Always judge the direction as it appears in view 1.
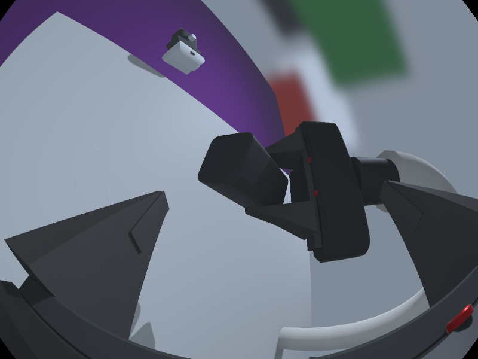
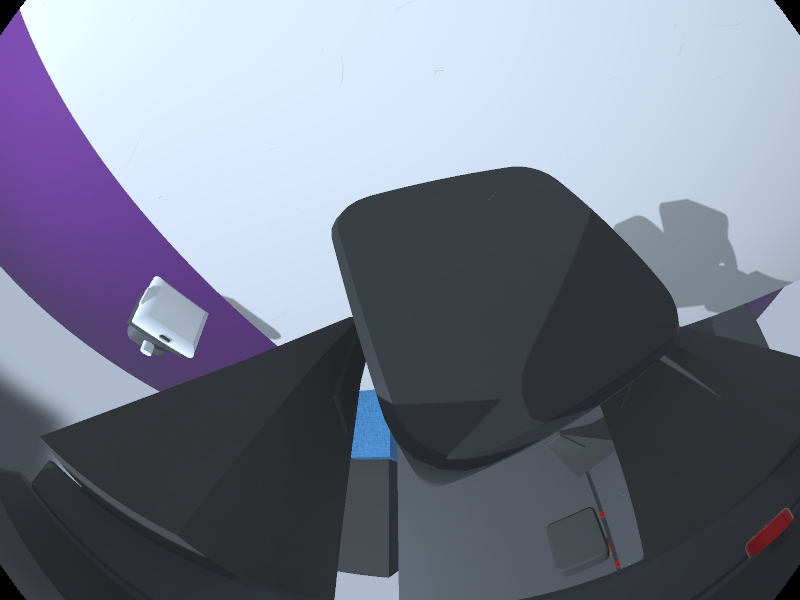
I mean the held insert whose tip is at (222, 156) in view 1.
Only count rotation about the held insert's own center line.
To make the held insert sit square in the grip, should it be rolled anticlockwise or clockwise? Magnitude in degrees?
19 degrees anticlockwise
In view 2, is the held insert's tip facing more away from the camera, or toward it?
Away
